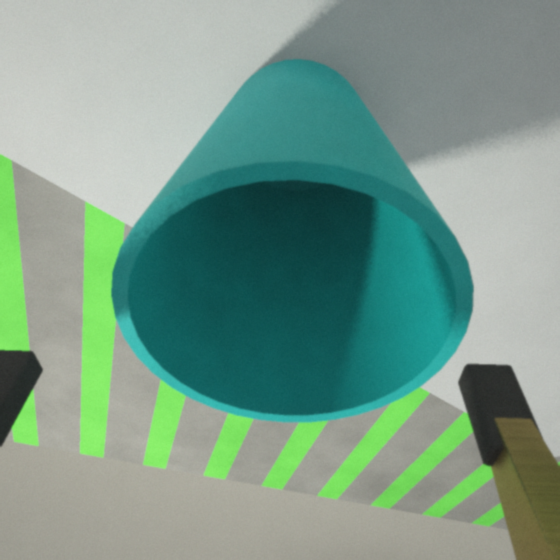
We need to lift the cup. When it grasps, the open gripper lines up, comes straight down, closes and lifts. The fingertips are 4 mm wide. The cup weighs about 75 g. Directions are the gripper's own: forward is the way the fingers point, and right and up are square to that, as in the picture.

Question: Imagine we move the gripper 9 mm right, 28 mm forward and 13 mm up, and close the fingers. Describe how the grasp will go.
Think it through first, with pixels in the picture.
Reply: Open fingertips: (107, 241) and (483, 249)
Their height above the table: 85 mm
Way in: clear.
The fingers overlap it by 21 mm from their tips.
Width at the pads: 76 mm
Once gripped, the pads press on it about 5° from head-on.
Weight: about 75 g
Center of mass: (293, 197), 7 mm horizontally from the middle of where it's gripped
The pads can hold that.
Answer: It's held firmly, and lifts cleanly.
